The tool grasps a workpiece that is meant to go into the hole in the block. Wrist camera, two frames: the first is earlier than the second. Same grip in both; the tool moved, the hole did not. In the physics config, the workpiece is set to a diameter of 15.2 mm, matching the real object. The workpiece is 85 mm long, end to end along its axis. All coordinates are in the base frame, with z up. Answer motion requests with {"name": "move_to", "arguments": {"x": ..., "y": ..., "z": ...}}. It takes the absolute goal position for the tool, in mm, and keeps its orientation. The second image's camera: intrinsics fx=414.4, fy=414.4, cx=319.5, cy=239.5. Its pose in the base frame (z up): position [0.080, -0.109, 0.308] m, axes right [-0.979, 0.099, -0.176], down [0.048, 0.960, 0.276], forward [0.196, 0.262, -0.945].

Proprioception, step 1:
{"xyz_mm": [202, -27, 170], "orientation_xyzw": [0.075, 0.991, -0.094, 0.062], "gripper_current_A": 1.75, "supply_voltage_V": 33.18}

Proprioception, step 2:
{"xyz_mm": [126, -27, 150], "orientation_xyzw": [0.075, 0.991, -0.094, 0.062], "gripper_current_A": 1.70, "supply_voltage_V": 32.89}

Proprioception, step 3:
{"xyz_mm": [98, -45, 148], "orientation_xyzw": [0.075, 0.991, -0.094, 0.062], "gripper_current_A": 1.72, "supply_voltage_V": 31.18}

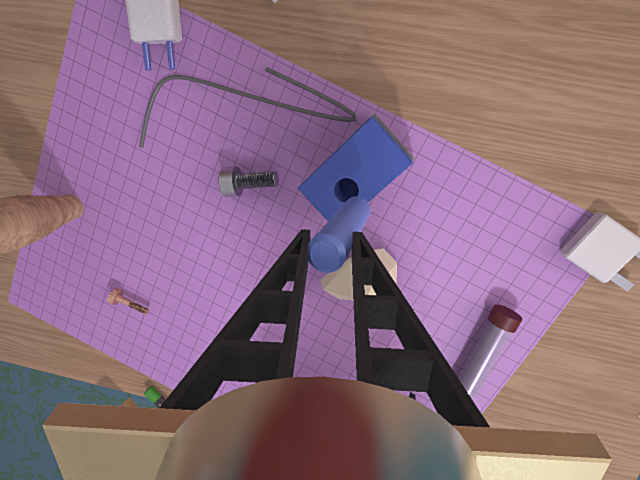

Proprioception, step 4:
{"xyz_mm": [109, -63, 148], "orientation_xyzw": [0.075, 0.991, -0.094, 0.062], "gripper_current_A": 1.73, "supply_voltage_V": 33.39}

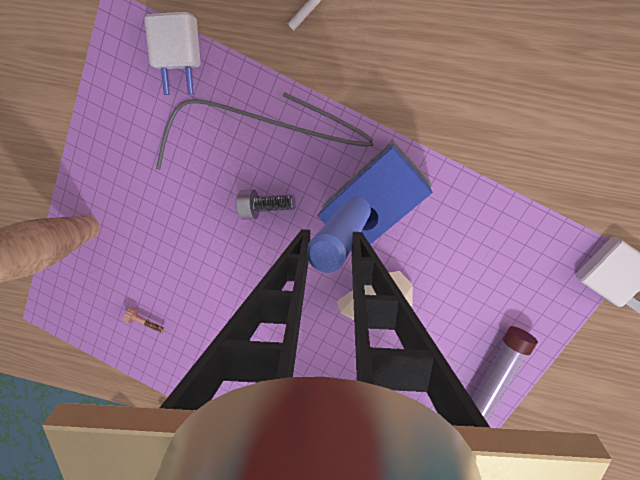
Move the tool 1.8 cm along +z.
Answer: {"name": "move_to", "arguments": {"x": 109, "y": -63, "z": 166}}
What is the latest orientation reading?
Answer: [0.075, 0.991, -0.094, 0.062]
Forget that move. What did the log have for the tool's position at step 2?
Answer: [126, -27, 150]
